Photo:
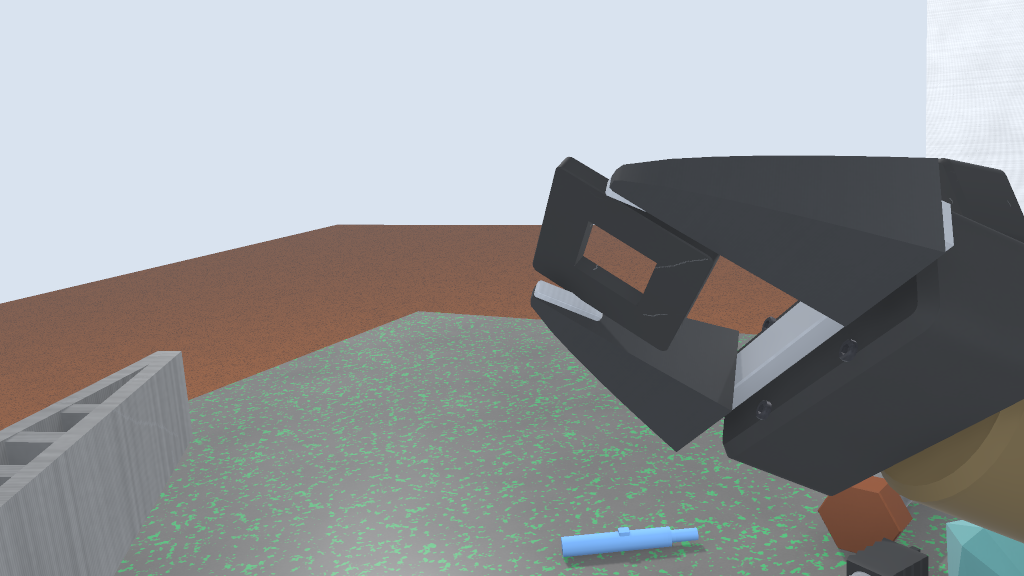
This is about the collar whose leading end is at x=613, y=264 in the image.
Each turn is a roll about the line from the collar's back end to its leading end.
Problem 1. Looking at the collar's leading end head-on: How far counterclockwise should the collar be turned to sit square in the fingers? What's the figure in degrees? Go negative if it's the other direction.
-11
